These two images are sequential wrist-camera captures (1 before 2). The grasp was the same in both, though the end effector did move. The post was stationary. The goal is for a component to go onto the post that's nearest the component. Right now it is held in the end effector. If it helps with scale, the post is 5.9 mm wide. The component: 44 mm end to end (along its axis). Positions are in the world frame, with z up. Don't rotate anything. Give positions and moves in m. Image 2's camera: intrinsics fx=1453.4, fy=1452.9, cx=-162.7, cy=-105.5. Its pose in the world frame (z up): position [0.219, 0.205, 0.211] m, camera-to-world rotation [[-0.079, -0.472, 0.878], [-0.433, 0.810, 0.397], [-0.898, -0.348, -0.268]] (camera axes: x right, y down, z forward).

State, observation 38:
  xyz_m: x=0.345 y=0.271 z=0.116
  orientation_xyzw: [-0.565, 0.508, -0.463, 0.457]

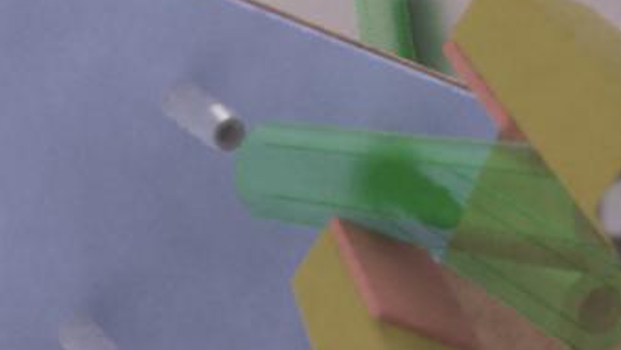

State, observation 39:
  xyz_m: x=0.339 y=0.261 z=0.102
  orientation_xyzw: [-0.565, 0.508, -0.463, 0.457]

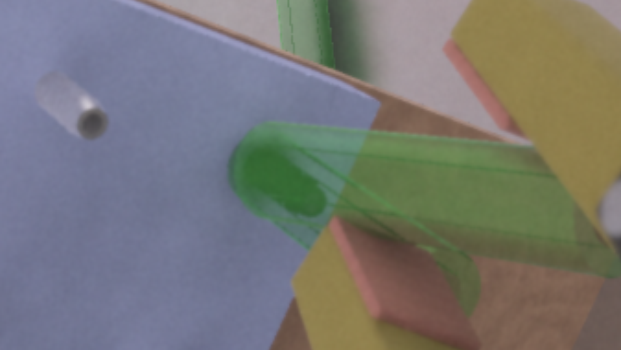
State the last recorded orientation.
[-0.565, 0.508, -0.463, 0.457]

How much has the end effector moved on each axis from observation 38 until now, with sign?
x=-0.006 y=-0.010 z=-0.014
